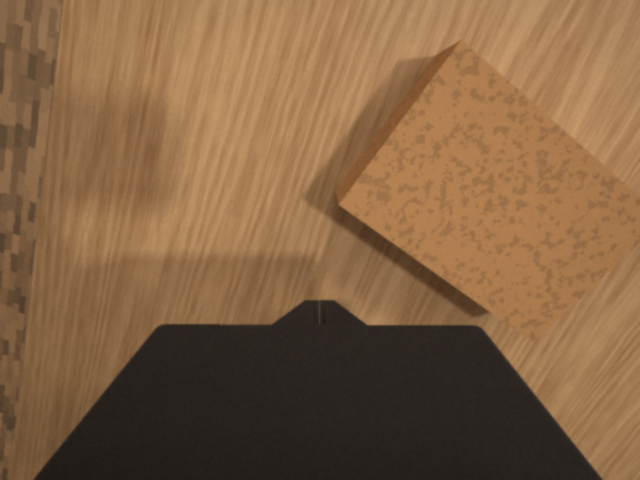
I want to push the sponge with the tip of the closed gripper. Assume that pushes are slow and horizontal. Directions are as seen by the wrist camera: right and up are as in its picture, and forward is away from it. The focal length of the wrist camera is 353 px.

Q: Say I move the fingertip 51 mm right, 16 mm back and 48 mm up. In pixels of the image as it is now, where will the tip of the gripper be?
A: [462, 179]

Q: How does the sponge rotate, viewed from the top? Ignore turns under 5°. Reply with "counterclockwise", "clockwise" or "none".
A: clockwise

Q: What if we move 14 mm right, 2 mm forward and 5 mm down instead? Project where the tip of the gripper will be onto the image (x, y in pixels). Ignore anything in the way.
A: [354, 316]

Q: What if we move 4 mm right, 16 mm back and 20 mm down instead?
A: [329, 368]
